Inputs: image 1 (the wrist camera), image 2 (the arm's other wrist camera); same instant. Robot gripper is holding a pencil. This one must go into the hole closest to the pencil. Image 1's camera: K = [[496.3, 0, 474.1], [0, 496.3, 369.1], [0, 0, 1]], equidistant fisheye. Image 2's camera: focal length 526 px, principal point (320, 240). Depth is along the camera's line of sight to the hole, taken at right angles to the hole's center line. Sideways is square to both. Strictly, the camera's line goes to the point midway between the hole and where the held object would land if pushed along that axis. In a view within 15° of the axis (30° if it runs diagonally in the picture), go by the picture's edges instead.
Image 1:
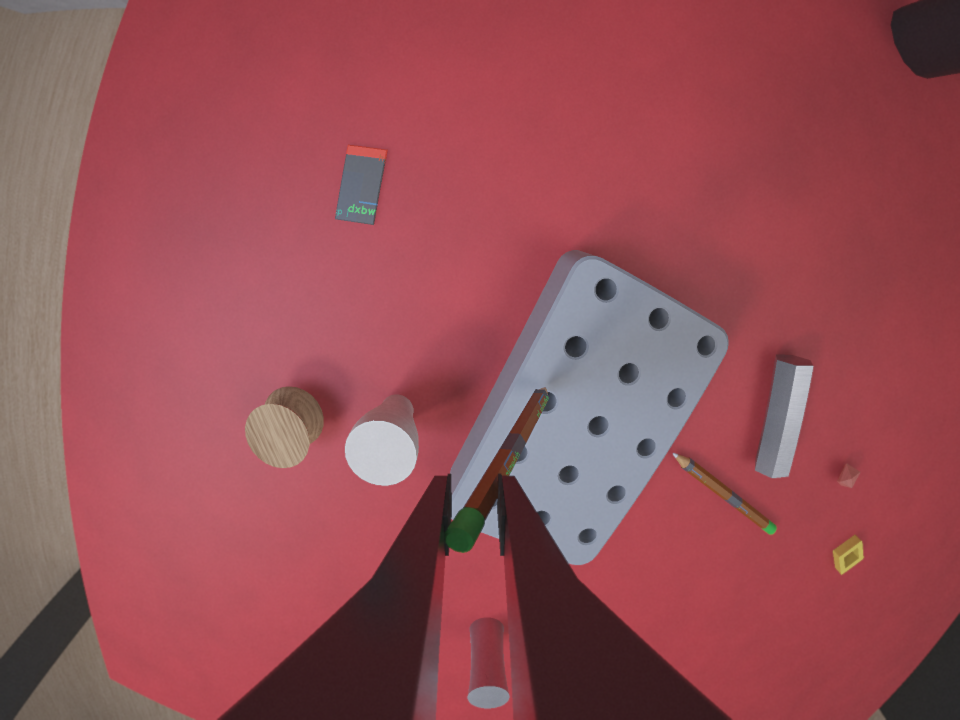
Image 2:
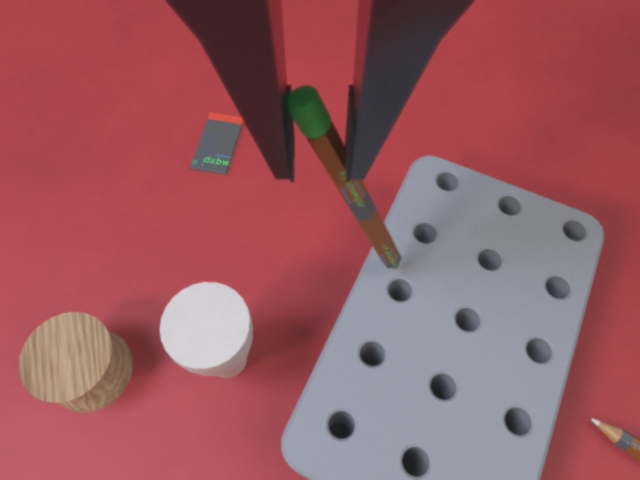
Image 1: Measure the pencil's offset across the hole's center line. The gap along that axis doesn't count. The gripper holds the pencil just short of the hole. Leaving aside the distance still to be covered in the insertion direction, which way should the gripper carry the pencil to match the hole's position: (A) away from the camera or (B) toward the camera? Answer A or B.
A

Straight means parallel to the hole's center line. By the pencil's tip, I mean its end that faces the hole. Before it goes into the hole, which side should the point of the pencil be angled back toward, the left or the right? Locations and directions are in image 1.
It should be angled back toward the left.

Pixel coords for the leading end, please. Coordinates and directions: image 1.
(545, 387)

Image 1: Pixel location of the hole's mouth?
(546, 402)

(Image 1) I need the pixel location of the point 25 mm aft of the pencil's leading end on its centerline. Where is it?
(534, 408)

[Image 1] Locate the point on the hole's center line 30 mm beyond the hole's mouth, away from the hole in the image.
(555, 428)

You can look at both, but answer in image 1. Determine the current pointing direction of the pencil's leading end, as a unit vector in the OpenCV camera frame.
[0.32, -0.31, 0.90]

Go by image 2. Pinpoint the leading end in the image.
(397, 269)

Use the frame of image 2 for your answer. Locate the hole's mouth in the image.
(400, 289)

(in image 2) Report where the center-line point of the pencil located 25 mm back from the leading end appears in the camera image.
(384, 247)

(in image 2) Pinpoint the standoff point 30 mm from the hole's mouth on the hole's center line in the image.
(411, 260)

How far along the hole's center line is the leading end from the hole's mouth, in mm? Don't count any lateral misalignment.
2.1 mm

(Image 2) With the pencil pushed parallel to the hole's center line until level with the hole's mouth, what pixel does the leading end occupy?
(396, 271)

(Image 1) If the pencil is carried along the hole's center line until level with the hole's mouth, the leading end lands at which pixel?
(544, 386)
